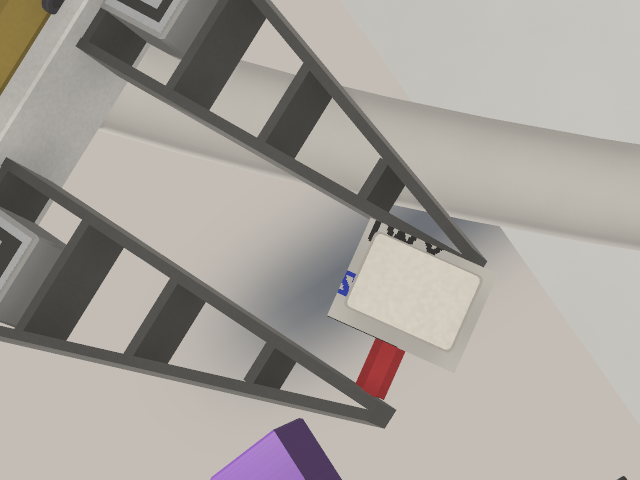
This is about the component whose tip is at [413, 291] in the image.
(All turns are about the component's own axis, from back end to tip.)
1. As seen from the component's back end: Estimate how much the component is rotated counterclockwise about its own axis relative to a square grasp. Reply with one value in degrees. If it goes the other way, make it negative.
-8

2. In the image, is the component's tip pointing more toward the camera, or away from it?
toward

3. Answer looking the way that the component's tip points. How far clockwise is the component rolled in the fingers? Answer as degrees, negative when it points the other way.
8
